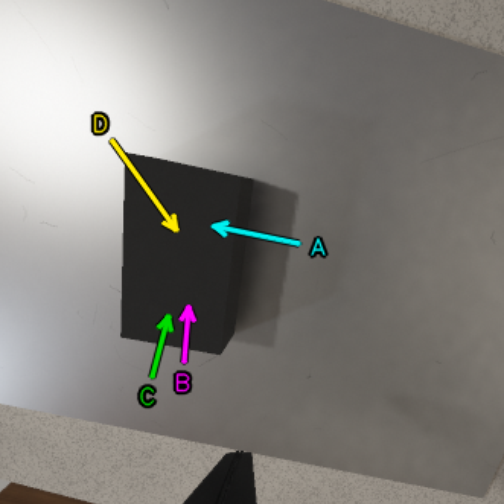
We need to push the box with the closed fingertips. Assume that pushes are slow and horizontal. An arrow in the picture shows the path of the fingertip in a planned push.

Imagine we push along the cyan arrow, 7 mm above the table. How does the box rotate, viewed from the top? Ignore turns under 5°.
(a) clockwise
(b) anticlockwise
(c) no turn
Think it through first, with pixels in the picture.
The push goes from (298, 243) to (214, 226).
In the picture, it goes mostly left.
The center of mass is at (188, 257). Projected to the push's height, it's at (193, 254).
The push's line passes above the center of mass.
Pushing left, above the center of mass, turns it counterclockwise.
Answer: b
